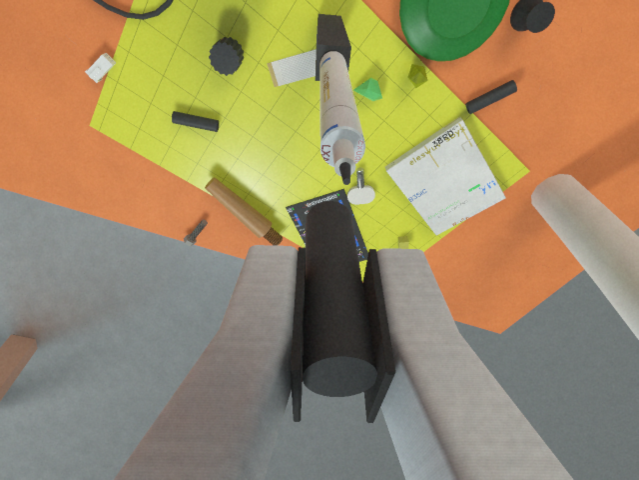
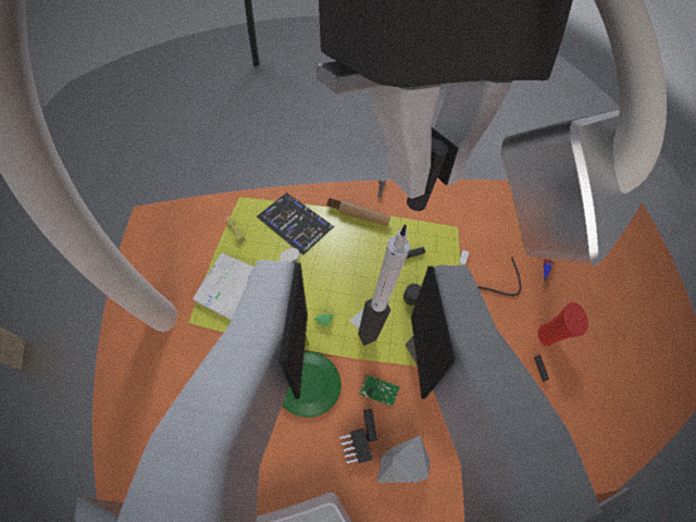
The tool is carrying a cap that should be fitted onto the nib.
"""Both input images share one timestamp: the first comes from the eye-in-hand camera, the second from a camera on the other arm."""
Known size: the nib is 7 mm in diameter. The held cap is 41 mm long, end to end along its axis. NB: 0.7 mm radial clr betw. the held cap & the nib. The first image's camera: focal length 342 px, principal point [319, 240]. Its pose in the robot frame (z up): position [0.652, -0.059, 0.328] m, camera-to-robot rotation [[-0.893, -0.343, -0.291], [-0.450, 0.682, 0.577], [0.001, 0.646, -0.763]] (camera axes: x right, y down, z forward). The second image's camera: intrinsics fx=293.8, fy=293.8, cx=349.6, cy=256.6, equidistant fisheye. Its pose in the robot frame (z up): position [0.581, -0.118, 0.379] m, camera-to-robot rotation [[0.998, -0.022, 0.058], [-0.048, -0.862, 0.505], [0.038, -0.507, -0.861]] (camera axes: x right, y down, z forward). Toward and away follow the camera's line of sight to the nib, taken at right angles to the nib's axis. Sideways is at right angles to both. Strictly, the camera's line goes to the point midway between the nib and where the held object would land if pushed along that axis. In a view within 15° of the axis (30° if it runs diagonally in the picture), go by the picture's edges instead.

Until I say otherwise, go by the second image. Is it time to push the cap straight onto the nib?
No. Swing the cap's rear end 2° away from the camera, pivoting on its leading end. Shift the cap 2.1 mm left and 5.0 mm towards the camera. Then push it straight on.
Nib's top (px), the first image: [346, 181]
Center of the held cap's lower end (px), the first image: [328, 220]
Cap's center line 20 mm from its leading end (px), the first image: [332, 277]
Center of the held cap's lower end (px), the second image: [416, 203]
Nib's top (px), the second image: [405, 225]
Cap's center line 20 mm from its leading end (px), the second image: [425, 178]
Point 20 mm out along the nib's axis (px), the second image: [412, 203]
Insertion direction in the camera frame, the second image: [-0.04, 0.51, 0.86]
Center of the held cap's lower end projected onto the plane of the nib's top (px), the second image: [410, 220]
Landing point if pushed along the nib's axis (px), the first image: [327, 186]
